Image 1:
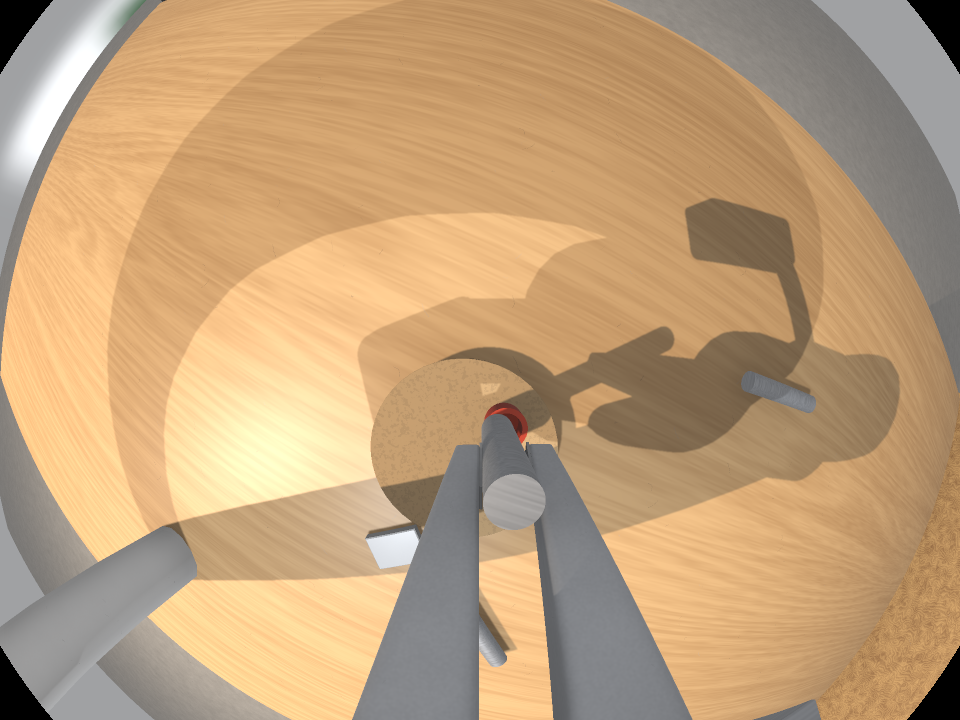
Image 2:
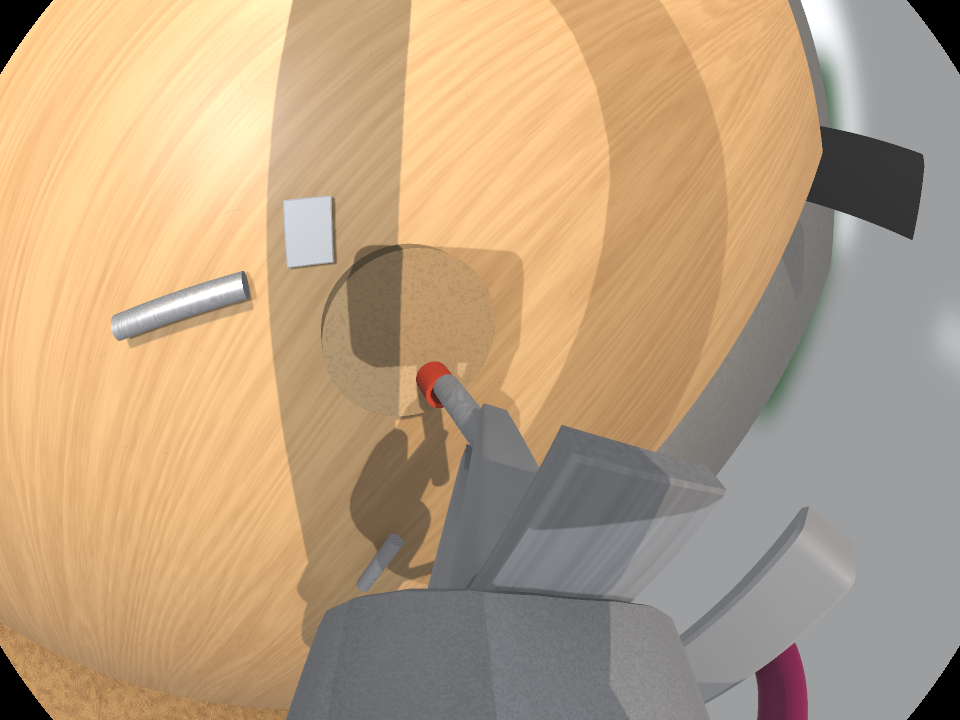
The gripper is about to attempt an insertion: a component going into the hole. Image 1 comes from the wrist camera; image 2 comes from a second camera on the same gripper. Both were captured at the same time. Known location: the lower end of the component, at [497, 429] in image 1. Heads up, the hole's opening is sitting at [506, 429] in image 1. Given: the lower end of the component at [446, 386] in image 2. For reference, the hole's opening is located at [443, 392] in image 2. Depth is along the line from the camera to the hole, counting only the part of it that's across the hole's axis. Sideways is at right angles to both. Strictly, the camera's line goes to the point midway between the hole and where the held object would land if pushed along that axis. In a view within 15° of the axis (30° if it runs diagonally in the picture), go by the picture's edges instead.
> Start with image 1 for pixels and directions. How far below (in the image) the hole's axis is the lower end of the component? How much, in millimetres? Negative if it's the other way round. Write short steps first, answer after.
Tip at [497, 429], hole at [506, 429]
Gap along the axis ≈ 0.2 mm
Pushed straight in, it lands at [497, 429]
Its miss has a component of 0.3 px toward the top of the picture
Scale that way ≈ 2.42 px/mm
Offset = 0.3 / 2.42 = 0.1 mm
=> -0.1
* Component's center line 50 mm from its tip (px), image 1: [506, 468]
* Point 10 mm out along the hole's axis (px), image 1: [508, 434]
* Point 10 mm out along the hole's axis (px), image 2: [451, 403]
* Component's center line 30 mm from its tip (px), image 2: [473, 422]
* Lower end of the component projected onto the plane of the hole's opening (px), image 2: [445, 385]

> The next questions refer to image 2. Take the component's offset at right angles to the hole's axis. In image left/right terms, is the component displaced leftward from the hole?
No
